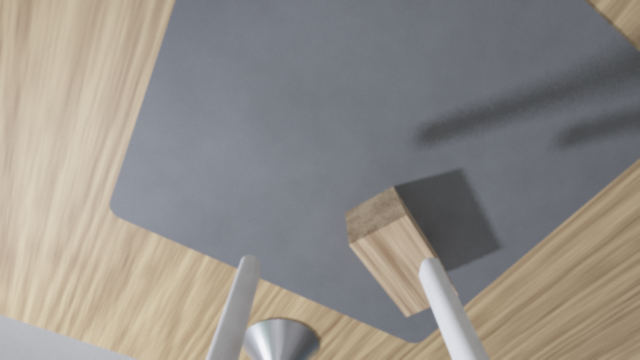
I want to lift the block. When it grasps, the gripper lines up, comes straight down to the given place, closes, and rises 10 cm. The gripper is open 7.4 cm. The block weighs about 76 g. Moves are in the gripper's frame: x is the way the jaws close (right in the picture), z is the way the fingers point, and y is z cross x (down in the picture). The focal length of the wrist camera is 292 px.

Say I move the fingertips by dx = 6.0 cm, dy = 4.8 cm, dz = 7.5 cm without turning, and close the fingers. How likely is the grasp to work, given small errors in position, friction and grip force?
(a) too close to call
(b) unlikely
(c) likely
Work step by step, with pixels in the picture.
Open fingertips: [361, 244] and [457, 245]
Their height above the table: 0.8 cm
Way in: clear.
The fingers overlap it by 3.0 cm from their tips.
Width at the pads: 5.2 cm
Once gripped, the pads press on it about 20° from head-on.
Weight: about 76 g
Center of mass: [399, 252], 0.4 cm horizontally from the middle of where it's gripped
The pads can hold that.
Answer: c

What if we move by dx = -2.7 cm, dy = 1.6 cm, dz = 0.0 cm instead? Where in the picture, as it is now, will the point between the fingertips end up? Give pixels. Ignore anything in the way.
[283, 289]
